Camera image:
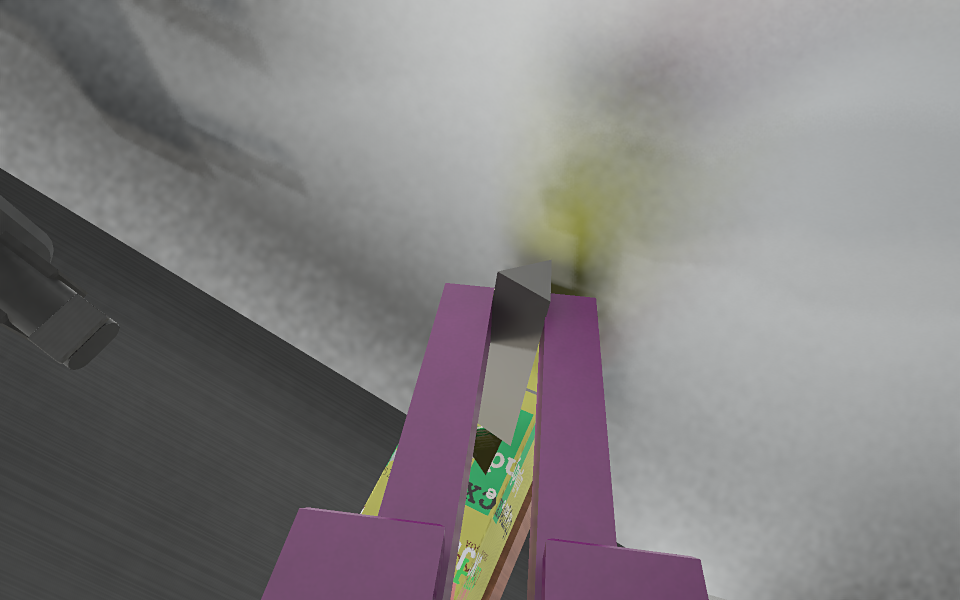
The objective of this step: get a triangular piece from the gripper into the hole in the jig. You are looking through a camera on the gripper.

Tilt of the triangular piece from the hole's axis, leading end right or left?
Left

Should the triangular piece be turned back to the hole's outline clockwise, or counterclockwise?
clockwise

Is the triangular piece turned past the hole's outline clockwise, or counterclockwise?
counterclockwise

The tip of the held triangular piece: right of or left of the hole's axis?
Right

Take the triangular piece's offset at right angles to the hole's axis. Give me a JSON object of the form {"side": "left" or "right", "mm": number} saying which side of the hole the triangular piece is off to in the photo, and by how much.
{"side": "right", "mm": 6.7}

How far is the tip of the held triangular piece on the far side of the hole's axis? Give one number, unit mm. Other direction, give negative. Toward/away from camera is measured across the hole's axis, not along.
+1.6

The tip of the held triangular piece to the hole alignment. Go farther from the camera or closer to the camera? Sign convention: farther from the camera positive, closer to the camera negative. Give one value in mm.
-1.6

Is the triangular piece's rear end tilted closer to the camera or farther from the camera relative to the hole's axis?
Farther

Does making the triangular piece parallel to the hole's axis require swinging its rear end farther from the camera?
No

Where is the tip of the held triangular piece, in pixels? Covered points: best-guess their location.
x=498, y=423

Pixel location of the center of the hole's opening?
x=483, y=442

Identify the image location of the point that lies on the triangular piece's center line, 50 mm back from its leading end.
x=524, y=314

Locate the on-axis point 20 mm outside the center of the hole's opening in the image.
x=475, y=422

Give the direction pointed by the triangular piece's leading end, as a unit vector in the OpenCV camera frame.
[-0.11, 0.70, 0.70]

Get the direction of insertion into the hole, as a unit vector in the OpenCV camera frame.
[0.13, 0.50, 0.86]

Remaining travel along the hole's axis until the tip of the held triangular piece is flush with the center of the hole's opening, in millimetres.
7.5 mm

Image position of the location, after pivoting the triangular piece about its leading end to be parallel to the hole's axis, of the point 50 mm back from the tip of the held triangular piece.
x=478, y=358

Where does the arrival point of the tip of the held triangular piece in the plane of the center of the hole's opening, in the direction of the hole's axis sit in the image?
x=500, y=430

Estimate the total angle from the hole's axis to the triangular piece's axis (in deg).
20°
